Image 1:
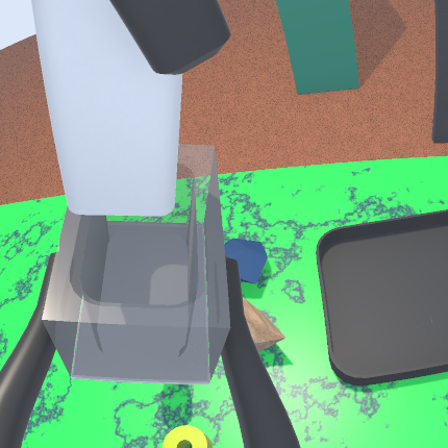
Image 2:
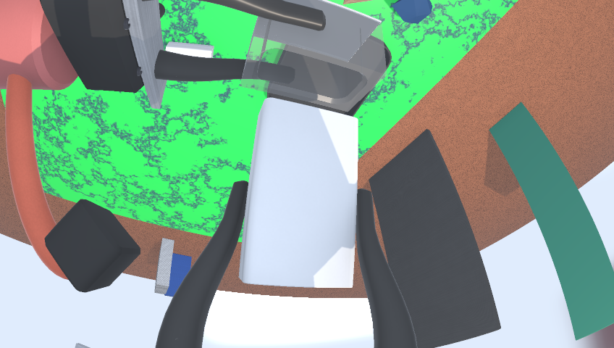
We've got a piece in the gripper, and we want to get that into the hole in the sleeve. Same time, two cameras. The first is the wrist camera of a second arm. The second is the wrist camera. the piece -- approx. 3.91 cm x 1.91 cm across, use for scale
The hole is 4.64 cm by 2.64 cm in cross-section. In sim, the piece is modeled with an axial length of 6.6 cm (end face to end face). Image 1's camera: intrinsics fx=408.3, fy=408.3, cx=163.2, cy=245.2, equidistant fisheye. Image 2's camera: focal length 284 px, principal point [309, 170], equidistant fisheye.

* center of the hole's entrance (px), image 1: [142, 216]
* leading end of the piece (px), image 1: [127, 146]
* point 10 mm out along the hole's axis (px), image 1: [142, 186]
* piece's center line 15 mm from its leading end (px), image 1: [125, 82]
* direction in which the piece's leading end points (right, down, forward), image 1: [-0.02, 0.62, 0.78]
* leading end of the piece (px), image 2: [307, 117]
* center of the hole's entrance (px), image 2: [308, 79]
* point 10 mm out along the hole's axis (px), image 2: [307, 97]
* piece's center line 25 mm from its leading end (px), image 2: [303, 175]
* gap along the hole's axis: 21.2 mm
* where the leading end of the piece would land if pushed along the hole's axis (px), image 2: [311, 75]
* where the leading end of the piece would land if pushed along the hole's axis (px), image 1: [131, 216]
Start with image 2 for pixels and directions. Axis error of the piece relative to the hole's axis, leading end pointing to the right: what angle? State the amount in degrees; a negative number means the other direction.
0.0
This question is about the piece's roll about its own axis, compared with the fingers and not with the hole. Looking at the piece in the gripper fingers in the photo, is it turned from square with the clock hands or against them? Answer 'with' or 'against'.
with
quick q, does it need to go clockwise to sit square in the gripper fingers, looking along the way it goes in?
no
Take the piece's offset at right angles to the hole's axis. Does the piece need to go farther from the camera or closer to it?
Farther from the camera, by 2.7 mm.
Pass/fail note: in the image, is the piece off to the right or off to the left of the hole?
Off to the right
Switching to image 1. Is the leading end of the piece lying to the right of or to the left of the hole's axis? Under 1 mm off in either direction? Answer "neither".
left
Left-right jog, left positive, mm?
-2.8 mm
